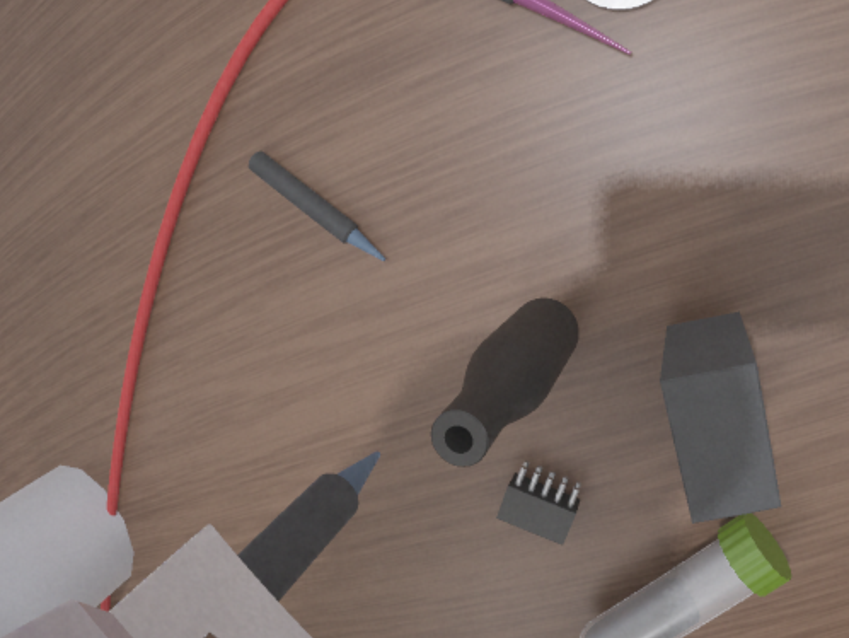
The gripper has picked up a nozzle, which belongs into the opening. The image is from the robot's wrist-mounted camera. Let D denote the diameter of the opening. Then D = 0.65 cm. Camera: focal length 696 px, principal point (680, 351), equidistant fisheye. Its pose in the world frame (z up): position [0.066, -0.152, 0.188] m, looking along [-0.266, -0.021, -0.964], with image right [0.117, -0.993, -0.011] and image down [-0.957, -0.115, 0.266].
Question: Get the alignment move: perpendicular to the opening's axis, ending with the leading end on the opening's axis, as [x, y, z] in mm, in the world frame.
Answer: [-7.4, -6.9, 0.0]
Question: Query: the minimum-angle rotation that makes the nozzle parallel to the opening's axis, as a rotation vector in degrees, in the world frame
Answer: [2, 1, 0]
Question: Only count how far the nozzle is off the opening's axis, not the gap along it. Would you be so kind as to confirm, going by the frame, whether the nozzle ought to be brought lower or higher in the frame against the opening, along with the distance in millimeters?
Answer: Lower, 8 mm
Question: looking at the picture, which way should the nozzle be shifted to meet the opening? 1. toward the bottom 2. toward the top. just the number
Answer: 1
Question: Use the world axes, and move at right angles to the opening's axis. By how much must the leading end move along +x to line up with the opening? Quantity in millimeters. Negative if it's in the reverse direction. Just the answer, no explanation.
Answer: -7
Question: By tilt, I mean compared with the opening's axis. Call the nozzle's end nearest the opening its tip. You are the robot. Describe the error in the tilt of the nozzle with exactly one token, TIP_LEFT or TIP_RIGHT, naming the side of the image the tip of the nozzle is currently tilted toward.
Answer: TIP_RIGHT
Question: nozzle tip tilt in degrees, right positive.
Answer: 2
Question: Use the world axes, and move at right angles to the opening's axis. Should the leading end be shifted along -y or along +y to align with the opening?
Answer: -y
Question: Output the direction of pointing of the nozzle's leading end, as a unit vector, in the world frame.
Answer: [0.02, -0.03, -1.00]
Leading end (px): (377, 454)
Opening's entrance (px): (458, 439)
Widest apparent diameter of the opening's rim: 30 px
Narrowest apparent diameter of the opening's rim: 26 px
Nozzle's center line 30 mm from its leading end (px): (294, 540)
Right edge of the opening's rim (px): (472, 440)
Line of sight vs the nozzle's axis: 37°
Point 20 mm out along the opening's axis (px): (427, 480)
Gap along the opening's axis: 27 mm
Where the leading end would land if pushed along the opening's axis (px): (428, 403)
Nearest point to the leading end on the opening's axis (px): (414, 497)
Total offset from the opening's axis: 10 mm
